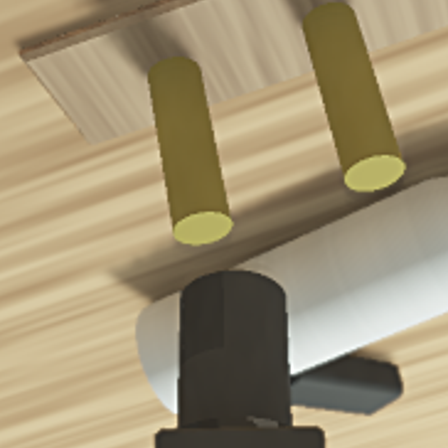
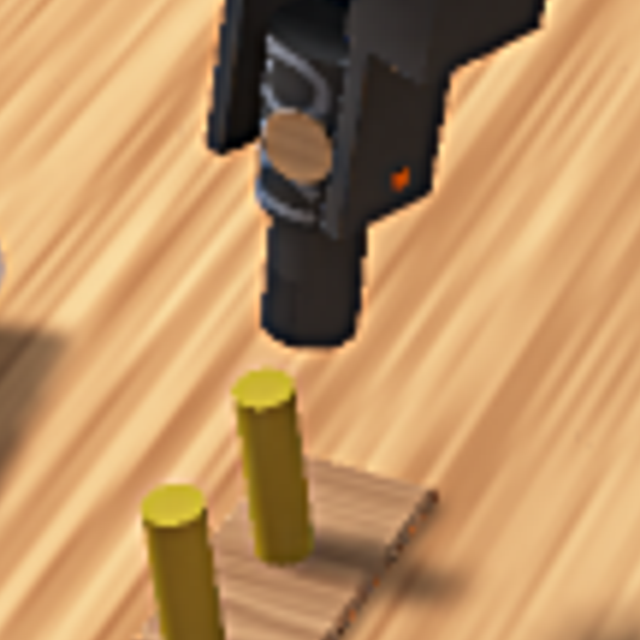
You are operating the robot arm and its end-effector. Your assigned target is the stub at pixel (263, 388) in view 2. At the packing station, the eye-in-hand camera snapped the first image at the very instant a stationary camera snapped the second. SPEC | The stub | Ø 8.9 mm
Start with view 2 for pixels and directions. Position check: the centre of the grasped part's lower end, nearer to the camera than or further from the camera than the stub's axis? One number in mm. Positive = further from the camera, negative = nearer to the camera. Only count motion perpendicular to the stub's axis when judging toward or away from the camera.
-11.1
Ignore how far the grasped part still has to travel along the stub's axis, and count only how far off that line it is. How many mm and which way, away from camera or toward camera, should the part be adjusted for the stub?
11.1 mm away from the camera.
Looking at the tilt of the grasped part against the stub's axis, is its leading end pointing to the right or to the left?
Left
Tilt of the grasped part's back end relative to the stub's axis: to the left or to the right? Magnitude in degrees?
10° right
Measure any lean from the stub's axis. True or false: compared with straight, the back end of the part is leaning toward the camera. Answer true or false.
false
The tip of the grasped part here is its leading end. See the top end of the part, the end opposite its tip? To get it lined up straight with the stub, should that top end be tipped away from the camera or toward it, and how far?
Toward the camera, 2 degrees.
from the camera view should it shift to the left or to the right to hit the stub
to the left
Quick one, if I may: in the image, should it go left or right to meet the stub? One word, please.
left
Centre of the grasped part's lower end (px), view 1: (233,298)
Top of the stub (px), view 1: (202,228)
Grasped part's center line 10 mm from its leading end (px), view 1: (234,367)
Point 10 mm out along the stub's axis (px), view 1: (213,287)
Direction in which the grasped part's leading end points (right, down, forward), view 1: [-0.01, -0.76, 0.65]
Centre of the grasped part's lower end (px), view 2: (309,323)
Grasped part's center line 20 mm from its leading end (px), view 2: (320,202)
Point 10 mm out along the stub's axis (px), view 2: (255,333)
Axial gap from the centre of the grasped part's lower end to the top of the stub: 19.1 mm
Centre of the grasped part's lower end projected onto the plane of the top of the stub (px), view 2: (322,430)
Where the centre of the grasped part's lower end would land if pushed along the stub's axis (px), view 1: (209,176)
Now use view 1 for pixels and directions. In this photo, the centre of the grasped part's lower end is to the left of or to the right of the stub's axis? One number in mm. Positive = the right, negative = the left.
2.3
